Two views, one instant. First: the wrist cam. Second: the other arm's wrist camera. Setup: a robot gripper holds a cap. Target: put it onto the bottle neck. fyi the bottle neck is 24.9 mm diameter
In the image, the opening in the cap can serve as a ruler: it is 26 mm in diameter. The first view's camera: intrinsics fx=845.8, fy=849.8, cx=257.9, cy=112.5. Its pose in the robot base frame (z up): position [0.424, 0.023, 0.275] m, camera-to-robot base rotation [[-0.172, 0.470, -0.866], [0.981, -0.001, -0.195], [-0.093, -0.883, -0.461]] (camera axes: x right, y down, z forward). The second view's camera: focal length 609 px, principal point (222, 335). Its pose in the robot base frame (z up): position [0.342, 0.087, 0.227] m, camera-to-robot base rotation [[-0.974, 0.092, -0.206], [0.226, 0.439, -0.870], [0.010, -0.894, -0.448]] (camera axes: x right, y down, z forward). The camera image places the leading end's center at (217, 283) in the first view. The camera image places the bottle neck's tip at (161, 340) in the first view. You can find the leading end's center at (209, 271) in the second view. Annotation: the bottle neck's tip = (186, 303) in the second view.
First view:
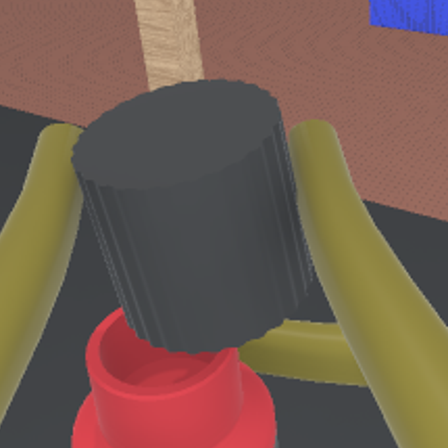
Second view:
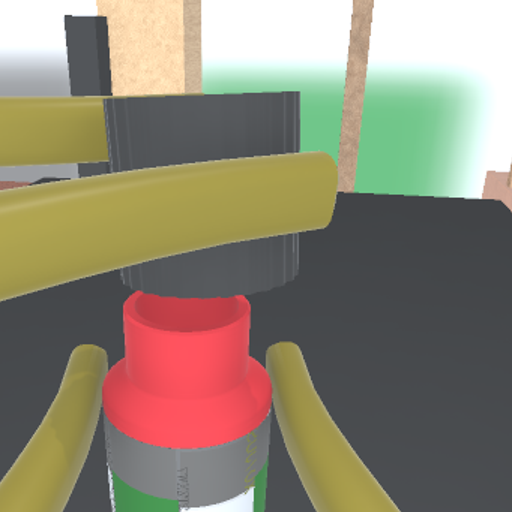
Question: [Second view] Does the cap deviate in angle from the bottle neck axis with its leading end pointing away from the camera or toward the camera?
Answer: toward
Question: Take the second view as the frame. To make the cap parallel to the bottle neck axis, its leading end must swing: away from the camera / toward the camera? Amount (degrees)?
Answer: 6° away
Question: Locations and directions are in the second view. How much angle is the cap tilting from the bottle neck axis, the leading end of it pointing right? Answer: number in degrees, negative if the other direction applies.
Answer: 3
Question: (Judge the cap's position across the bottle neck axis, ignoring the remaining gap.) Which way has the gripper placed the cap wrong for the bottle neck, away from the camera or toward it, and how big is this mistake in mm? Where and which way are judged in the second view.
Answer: Toward the camera, 9 mm.
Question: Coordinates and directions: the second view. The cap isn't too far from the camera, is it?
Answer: No, it isn't.
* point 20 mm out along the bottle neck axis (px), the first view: (145, 241)
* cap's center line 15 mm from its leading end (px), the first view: (196, 206)
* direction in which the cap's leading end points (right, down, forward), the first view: [0.19, 0.87, 0.46]
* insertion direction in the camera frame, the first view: [0.07, 0.88, 0.46]
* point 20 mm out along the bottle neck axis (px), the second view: (186, 203)
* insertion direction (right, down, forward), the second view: [-0.02, 0.88, 0.47]
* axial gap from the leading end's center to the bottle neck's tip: 11 mm
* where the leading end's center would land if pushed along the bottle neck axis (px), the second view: (209, 325)
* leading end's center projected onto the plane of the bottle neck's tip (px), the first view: (223, 334)
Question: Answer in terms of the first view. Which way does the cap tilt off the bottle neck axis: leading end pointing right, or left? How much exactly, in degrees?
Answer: 7° right
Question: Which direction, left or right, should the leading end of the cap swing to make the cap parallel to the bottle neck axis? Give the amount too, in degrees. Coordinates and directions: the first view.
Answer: 7° left
